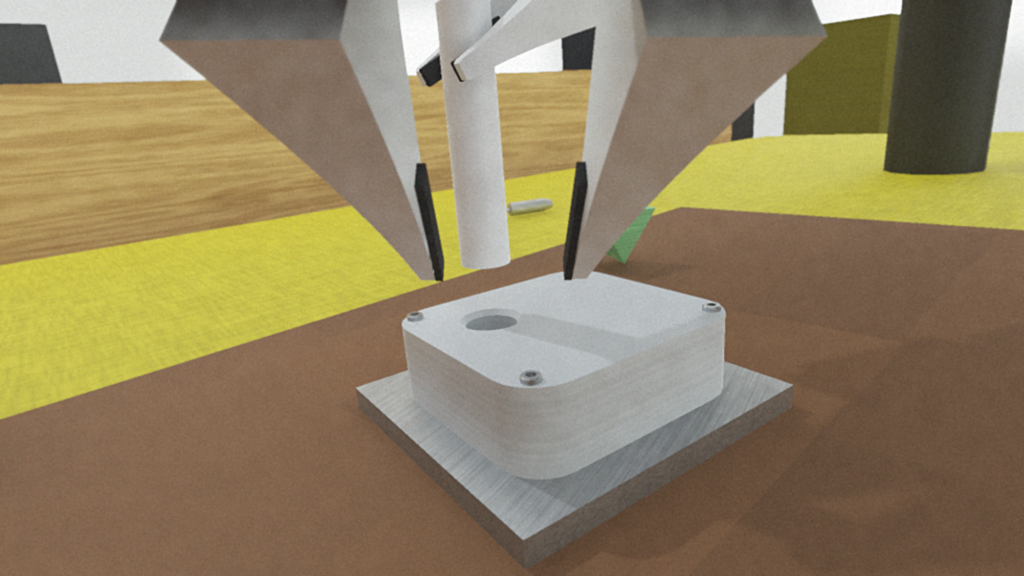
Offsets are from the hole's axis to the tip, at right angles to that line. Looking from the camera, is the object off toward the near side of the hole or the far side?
Far side
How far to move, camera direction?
3.5 mm toward the camera.
